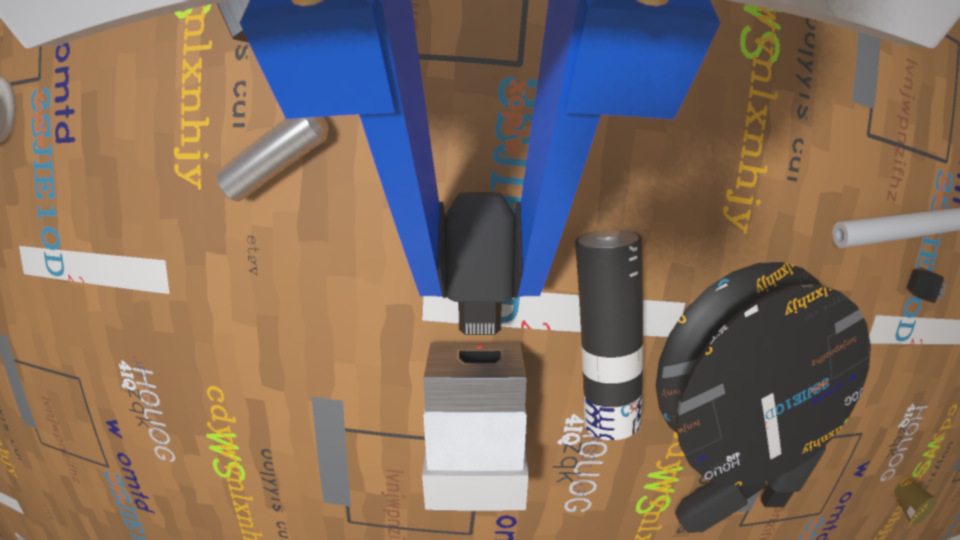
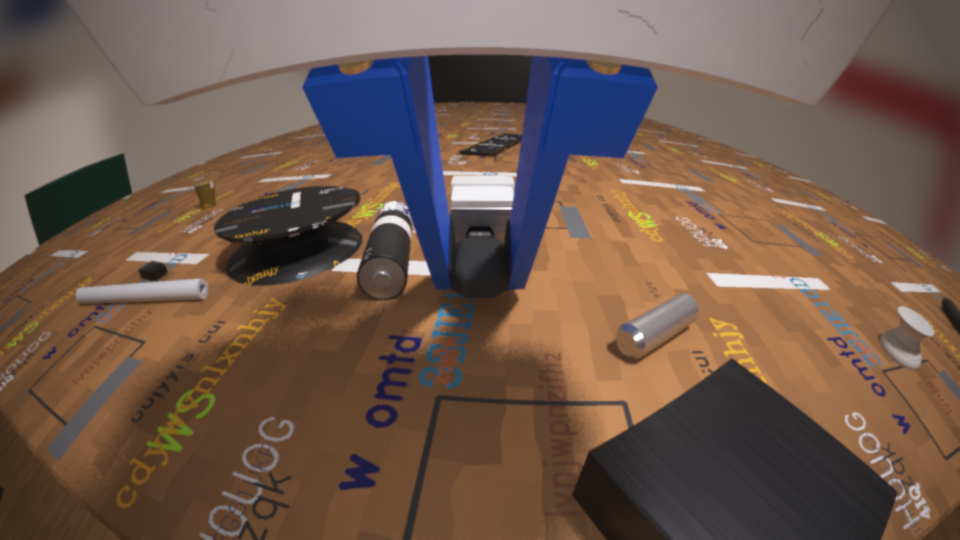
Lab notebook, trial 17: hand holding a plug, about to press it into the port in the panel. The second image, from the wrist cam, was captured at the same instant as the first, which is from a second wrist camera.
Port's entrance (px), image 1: [479, 357]
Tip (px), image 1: [480, 329]
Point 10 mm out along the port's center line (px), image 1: [479, 329]
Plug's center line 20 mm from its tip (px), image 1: [480, 269]
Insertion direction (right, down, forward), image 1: [0.00, 0.95, 0.32]
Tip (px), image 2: [479, 240]
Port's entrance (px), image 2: [480, 234]
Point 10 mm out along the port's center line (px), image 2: [480, 242]
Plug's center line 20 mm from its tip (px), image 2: [479, 260]
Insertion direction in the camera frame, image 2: [0.00, -0.47, 0.88]
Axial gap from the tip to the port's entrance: 10.7 mm
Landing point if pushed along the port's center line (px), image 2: [479, 231]
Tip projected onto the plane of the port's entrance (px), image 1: [480, 359]
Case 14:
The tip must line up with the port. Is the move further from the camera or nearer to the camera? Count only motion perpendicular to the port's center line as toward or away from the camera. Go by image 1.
Further
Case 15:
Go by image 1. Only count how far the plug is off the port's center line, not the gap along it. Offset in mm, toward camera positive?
1.5 mm
